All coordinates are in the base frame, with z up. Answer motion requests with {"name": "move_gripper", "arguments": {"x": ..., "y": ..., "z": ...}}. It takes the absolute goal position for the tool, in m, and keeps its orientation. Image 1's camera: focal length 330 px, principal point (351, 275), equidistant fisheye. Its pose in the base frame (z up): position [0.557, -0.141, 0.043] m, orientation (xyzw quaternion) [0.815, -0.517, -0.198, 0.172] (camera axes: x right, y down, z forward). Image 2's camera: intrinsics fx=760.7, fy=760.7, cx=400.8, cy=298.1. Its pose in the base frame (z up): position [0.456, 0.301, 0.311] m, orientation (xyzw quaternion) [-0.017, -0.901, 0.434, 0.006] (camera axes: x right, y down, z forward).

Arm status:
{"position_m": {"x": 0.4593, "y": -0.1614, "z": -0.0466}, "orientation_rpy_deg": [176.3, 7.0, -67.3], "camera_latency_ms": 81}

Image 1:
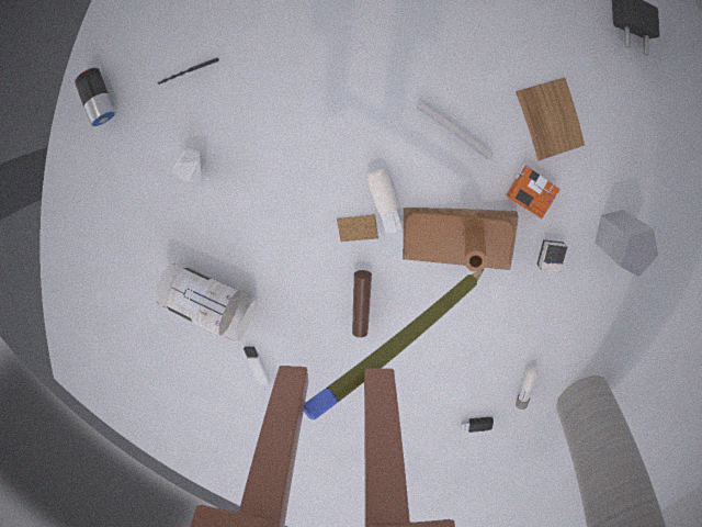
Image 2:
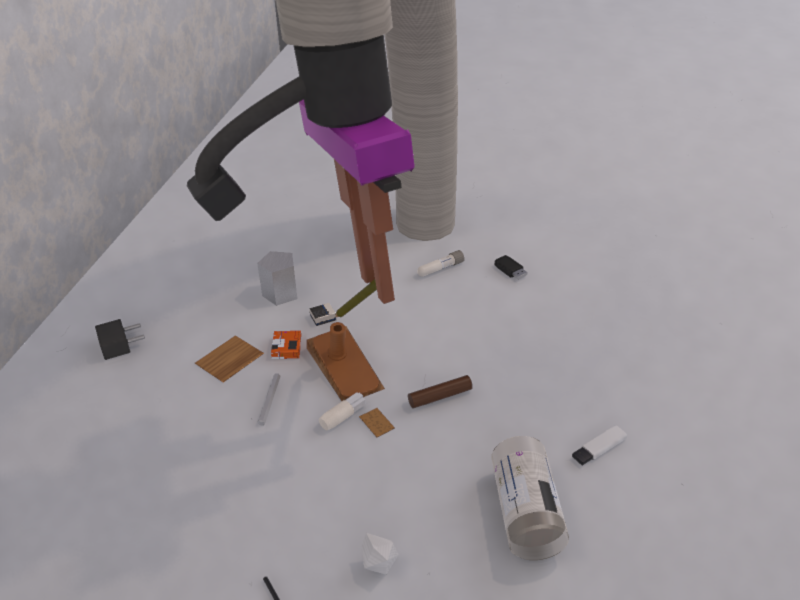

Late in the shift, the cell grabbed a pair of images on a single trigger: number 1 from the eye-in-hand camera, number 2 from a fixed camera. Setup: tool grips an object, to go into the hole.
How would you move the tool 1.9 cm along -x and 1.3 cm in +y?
{"name": "move_gripper", "arguments": {"x": 0.4403, "y": -0.1484, "z": -0.0466}}
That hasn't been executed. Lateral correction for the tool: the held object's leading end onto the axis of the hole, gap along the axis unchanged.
{"name": "move_gripper", "arguments": {"x": 0.4569, "y": -0.1577, "z": -0.0474}}
